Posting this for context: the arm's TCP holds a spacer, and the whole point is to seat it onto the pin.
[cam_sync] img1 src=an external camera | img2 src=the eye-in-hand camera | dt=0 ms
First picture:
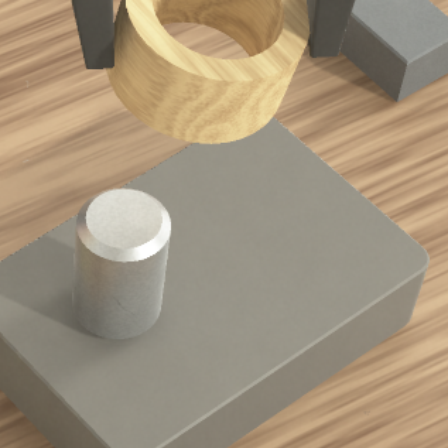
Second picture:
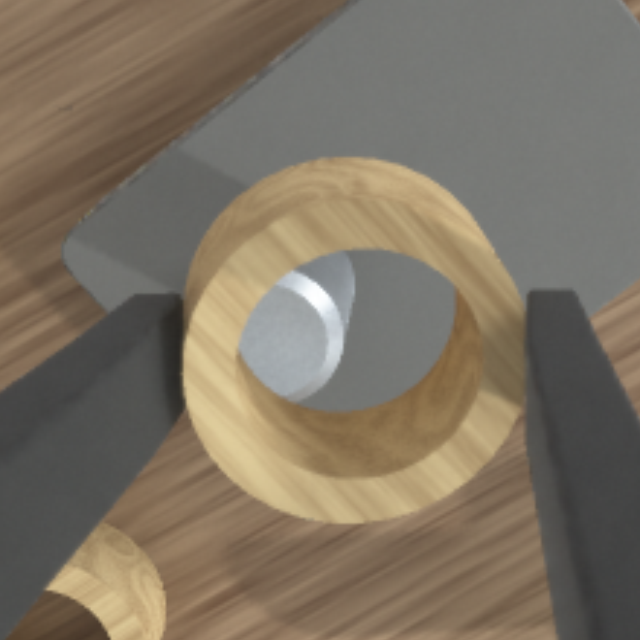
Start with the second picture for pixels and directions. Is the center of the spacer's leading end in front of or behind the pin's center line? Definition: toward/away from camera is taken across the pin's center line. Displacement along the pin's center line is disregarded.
In front
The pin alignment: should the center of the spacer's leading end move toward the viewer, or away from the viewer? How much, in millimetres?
Away, 16.8 mm
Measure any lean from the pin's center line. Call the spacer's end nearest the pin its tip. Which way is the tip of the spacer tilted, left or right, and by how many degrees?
Left, 9 degrees
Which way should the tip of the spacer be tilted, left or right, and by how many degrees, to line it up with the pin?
Right, 9 degrees
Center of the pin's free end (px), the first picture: x=124, y=218
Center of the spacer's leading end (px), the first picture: x=194, y=72
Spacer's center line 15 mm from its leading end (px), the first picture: x=213, y=20
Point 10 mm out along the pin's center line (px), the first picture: x=126, y=187
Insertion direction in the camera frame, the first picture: [0.02, 0.51, 0.86]
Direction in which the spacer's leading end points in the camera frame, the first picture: [-0.14, 0.45, 0.88]
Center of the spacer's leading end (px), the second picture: x=345, y=308
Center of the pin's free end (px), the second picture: x=268, y=341
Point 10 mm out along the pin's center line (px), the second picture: x=259, y=364
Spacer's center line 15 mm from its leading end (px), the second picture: x=358, y=353
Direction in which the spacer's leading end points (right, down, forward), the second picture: [-0.25, -0.29, 0.92]
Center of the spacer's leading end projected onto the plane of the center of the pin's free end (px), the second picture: x=359, y=246
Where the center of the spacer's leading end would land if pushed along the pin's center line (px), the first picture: x=181, y=171
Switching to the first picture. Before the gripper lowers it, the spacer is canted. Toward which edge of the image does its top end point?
Right
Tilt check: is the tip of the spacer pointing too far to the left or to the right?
left
